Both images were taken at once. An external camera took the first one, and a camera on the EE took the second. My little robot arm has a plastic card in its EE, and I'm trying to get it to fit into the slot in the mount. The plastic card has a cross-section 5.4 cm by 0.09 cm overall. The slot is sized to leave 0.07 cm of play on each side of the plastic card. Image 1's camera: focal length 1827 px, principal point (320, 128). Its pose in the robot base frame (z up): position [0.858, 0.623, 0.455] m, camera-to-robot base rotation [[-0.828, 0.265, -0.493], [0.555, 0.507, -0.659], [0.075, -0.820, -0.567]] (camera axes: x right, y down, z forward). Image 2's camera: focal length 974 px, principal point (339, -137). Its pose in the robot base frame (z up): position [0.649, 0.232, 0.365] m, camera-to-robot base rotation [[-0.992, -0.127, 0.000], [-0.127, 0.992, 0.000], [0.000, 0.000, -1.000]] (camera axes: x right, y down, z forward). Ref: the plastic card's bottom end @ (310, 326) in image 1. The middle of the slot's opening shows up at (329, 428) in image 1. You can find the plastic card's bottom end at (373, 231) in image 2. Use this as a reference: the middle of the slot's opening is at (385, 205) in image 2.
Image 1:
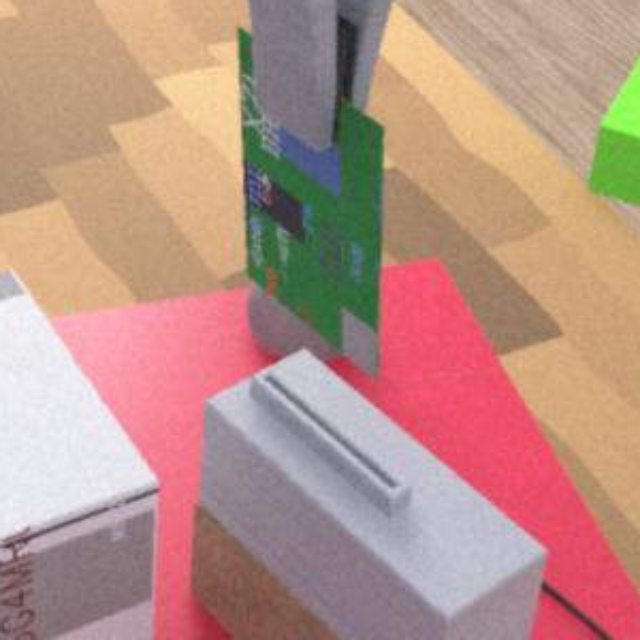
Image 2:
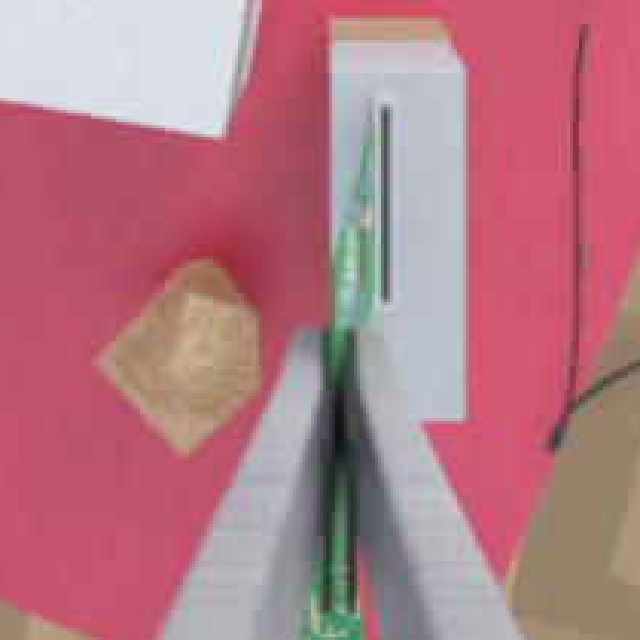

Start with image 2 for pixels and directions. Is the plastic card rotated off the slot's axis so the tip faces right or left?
Right
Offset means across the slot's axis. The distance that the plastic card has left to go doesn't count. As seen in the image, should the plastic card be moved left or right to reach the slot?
Right
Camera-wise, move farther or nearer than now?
Farther
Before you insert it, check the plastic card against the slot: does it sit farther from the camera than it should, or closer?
Closer
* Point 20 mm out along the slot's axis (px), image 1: (334, 376)
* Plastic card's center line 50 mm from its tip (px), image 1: (309, 187)
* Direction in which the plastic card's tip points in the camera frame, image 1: [0.00, 0.78, 0.62]
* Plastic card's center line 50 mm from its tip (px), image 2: (354, 329)
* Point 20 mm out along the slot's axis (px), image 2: (389, 232)
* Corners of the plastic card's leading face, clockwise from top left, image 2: (371, 126), (374, 126), (374, 336), (371, 336)
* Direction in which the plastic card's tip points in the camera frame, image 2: [0.11, 0.00, 0.99]
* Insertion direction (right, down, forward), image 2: [0.00, 0.00, 1.00]
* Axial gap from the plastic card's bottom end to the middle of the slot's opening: 0.0362 m
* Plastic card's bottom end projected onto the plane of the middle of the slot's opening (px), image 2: (368, 182)
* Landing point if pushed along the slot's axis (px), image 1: (301, 423)
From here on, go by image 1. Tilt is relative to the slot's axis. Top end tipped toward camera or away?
toward
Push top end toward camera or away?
away
